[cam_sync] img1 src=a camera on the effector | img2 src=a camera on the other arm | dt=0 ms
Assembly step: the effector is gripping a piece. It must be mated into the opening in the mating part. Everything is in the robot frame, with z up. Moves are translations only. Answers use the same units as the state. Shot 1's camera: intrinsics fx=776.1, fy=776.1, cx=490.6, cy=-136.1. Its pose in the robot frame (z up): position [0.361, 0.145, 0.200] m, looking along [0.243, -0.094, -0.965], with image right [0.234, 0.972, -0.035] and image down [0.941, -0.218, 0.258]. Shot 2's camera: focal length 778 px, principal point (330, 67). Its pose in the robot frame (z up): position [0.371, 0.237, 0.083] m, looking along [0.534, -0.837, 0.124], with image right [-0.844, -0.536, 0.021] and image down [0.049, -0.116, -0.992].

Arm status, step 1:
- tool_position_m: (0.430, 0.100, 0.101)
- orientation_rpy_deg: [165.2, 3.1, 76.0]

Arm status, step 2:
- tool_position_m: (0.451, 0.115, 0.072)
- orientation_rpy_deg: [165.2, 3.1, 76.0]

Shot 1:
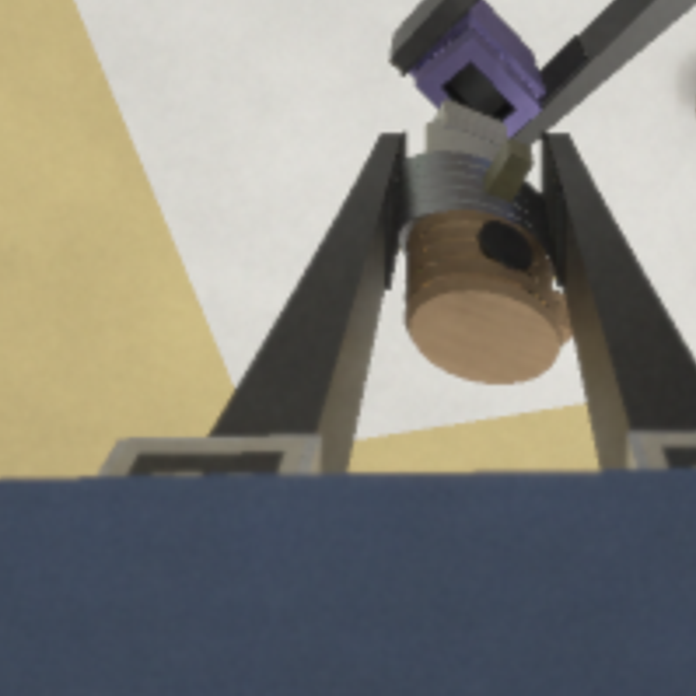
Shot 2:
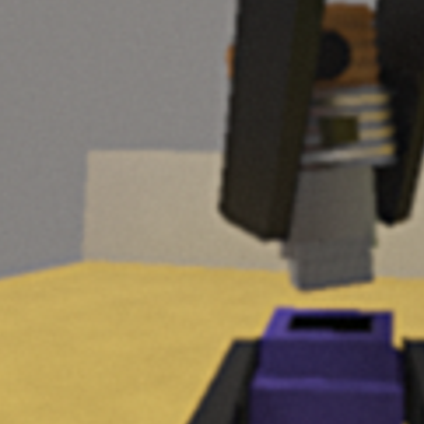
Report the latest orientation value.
[165.2, 3.1, 76.0]
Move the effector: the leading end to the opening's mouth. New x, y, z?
(0.449, 0.118, 0.066)
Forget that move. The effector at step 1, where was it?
(0.430, 0.100, 0.101)
